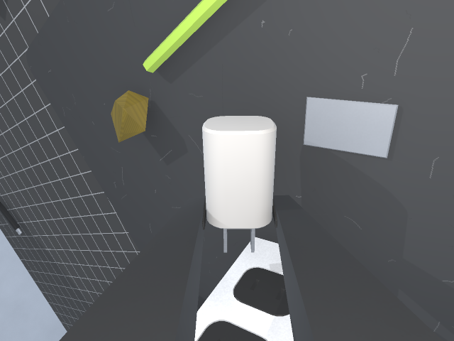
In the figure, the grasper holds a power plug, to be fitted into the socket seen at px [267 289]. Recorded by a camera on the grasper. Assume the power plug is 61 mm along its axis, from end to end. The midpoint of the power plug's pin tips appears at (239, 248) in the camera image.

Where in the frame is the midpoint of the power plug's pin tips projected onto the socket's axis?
(266, 264)

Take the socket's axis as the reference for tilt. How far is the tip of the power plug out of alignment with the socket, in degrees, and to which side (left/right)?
4 degrees, left

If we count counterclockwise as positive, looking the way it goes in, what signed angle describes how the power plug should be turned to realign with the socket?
-30°

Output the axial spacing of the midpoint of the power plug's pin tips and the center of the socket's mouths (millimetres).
14.7 mm

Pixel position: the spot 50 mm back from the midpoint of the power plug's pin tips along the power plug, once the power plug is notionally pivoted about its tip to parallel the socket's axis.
(229, 151)

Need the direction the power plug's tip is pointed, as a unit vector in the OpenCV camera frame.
[0.02, 0.91, 0.41]

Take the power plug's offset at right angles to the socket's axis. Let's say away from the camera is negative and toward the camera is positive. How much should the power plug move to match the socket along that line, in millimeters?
+11.5 mm

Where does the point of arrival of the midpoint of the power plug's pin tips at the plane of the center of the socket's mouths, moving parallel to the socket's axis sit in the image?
(241, 272)

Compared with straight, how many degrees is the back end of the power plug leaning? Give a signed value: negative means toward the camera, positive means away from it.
+2°

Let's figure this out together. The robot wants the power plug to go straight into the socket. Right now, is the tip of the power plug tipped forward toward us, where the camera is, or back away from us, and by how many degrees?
Forward toward us, 2 degrees.
